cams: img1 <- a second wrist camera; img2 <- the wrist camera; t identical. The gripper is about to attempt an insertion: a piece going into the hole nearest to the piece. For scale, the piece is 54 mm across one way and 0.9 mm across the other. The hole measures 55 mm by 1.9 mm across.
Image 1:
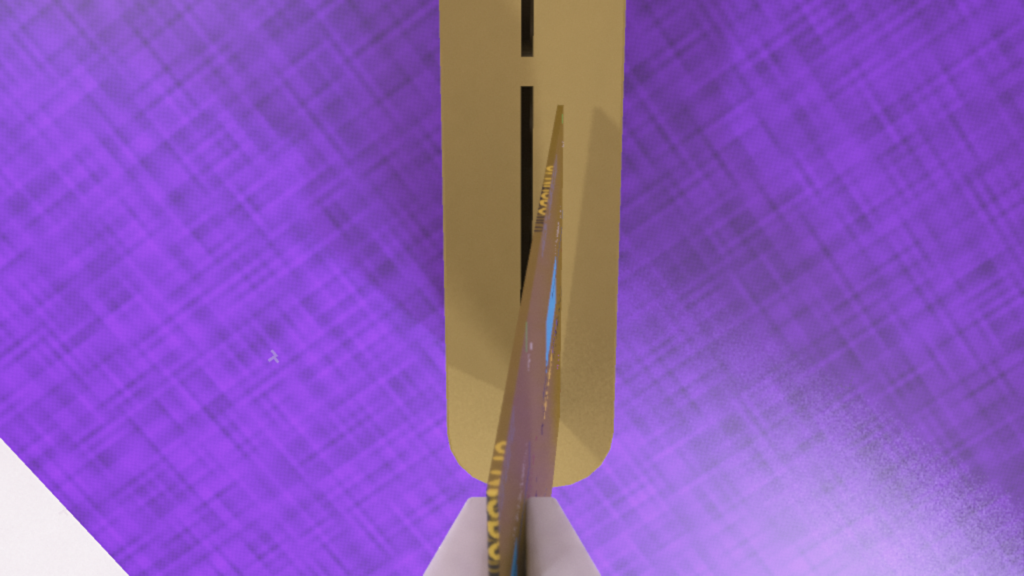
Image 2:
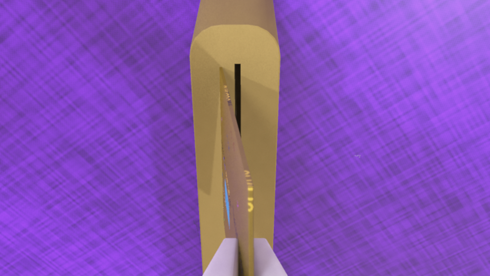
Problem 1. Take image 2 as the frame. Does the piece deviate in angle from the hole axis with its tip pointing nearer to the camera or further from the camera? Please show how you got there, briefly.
If it were straight, the piece would be seen about 34° from end-on
It's seen about 22° from end-on
Its rear end leans 34 - 22 = 12° nearer to the camera, so its tip points further from the camera
=> further
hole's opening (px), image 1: (526, 260)
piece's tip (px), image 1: (558, 271)
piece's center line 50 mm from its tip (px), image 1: (531, 475)
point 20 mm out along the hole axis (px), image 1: (528, 297)
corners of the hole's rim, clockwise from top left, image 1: (520, 88), (533, 88), (531, 417), (519, 417)
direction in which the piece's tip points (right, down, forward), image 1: [0.10, -0.48, 0.87]
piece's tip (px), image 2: (222, 148)
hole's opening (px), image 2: (238, 138)
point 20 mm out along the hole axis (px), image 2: (237, 174)
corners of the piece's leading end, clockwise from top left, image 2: (219, 71), (222, 71), (226, 217), (223, 217)
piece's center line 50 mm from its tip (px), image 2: (235, 224)
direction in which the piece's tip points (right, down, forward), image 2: [-0.10, -0.35, 0.93]
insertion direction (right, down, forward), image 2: [0.00, -0.54, 0.84]
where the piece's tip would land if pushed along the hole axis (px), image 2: (223, 138)
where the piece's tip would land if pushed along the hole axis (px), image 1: (557, 261)

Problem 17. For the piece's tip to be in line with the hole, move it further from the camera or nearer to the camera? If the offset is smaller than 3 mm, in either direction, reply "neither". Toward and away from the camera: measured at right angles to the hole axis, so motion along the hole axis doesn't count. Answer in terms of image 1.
neither

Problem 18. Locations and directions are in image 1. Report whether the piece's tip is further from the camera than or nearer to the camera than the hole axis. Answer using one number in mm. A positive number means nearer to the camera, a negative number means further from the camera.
-0.6

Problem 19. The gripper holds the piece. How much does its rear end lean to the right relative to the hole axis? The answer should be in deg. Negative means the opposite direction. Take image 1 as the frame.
-7

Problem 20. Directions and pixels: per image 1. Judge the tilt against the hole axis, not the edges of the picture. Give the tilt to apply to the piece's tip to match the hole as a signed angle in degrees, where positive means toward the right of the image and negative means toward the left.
-7°
